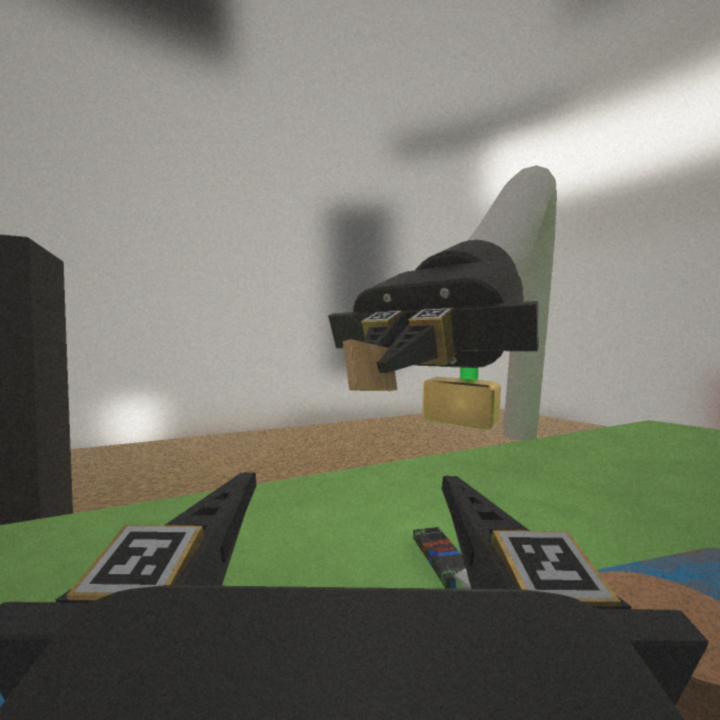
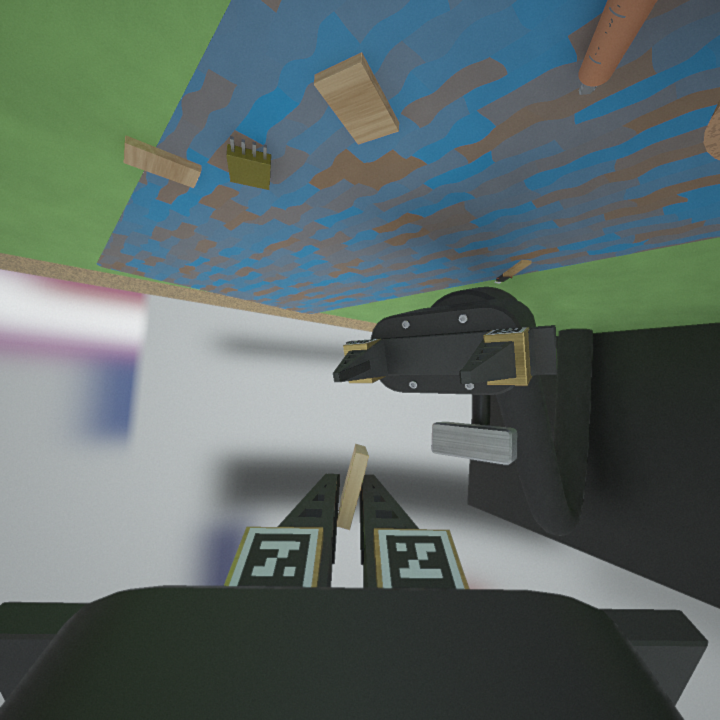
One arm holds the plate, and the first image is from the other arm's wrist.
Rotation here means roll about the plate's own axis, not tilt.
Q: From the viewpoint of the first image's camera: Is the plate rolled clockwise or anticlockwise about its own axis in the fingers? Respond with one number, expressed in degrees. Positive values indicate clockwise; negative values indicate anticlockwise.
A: -14
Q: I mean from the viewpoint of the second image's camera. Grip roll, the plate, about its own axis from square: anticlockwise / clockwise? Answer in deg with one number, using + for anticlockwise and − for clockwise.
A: -14
